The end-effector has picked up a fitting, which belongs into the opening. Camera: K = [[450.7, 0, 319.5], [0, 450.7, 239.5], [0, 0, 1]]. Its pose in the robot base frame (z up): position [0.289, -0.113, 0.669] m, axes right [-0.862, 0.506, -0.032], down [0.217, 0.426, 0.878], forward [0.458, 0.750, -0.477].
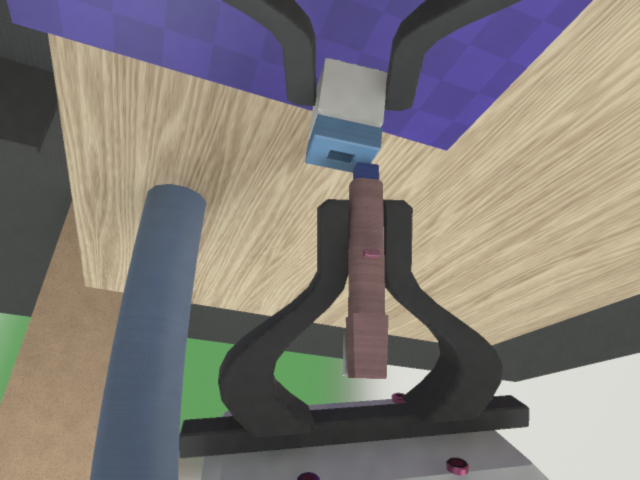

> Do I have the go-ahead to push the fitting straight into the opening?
No. Tilt the fitting's tail end 5 degrees to the left, pivoting on its tip. Shift the fitting 7 mm to the left and 3 mm toward the viewer. Then slide it straight in.
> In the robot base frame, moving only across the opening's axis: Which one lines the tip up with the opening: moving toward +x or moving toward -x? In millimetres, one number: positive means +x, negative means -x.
4
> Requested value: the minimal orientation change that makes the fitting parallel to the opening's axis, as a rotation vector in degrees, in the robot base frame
[3, 4, -1]
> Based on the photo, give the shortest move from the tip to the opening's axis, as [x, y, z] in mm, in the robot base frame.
[4.3, -5.8, -0.1]
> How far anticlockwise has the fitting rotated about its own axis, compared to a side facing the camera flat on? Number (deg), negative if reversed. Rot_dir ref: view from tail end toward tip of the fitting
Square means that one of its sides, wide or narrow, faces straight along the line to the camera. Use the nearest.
-16
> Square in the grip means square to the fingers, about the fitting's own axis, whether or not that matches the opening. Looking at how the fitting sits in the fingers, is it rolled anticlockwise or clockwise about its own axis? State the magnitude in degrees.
1 degree clockwise
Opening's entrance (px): (340, 157)
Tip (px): (365, 166)
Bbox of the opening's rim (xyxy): [326, 150, 355, 163]
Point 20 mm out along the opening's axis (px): (331, 231)
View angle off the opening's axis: 61 degrees
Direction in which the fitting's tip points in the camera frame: [0.03, -0.95, 0.31]
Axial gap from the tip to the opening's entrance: 0 mm
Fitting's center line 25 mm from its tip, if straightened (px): (356, 259)
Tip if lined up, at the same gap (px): (340, 158)
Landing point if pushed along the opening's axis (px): (365, 165)
